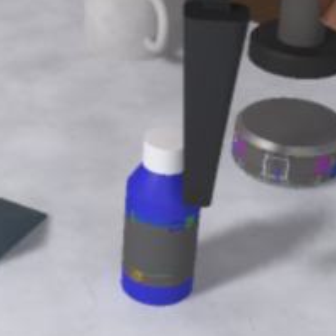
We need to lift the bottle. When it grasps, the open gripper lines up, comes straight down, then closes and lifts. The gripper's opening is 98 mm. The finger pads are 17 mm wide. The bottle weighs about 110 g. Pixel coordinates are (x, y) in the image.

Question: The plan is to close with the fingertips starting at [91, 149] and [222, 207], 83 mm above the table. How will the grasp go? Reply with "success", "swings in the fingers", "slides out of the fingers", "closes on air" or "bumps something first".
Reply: success
